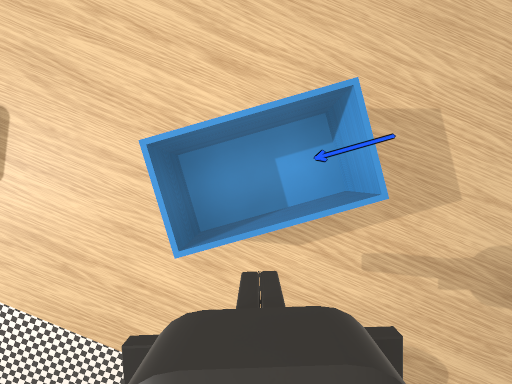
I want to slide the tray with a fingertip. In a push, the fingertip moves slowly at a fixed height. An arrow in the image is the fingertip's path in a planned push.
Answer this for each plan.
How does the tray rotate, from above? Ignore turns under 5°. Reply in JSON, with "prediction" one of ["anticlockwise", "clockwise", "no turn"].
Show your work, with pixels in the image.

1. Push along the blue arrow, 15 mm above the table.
Center of mass: (262, 172)
Path: (393, 136) to (316, 157)
Looking along the push, its line passes 1 mm left of the center of mass.
That leaves almost no lever to turn it.
Answer: {"prediction": "no turn"}
